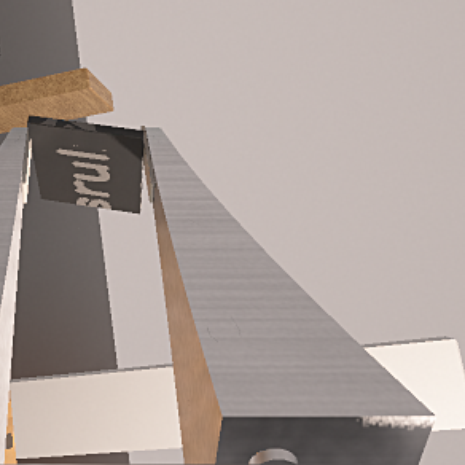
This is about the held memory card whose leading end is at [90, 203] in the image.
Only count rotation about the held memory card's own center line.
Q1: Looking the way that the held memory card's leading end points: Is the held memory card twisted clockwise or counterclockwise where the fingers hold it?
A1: clockwise

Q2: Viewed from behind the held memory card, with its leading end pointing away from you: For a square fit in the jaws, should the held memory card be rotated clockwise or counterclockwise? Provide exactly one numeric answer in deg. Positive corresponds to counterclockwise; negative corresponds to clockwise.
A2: 12

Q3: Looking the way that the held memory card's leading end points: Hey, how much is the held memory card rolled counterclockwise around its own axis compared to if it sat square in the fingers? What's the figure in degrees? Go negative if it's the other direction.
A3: -12
